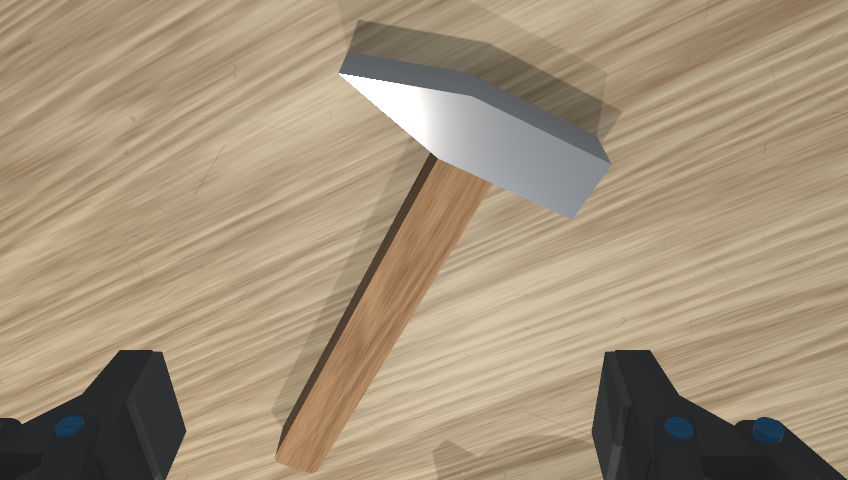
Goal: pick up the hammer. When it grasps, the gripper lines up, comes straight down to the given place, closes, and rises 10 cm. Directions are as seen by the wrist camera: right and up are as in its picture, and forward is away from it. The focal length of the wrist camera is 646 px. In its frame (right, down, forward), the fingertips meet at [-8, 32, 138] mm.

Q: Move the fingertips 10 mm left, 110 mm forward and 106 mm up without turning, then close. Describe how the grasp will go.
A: It slips out as the fingers close.
